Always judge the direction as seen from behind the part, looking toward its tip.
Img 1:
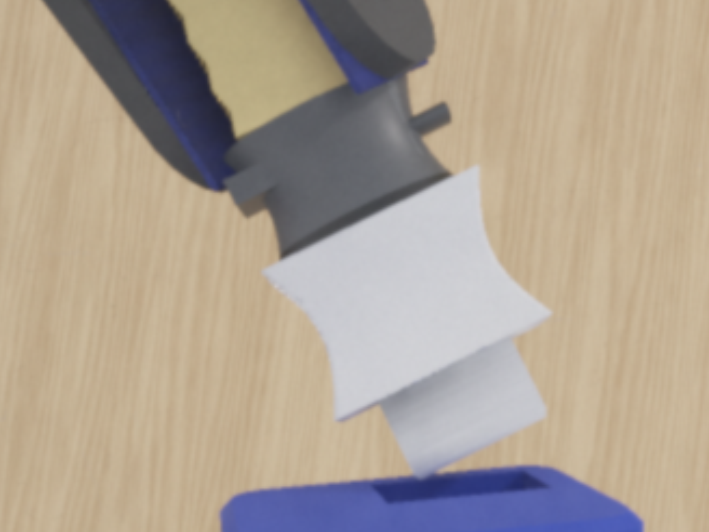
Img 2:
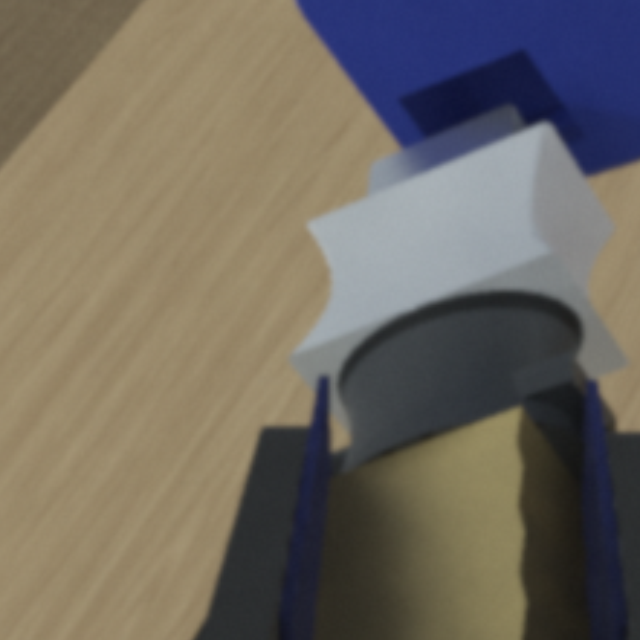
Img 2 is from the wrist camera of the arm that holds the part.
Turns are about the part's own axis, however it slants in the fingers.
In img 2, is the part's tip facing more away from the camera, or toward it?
away

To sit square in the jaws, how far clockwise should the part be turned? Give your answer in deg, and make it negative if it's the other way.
29

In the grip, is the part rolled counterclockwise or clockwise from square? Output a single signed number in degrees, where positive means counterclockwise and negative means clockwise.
29
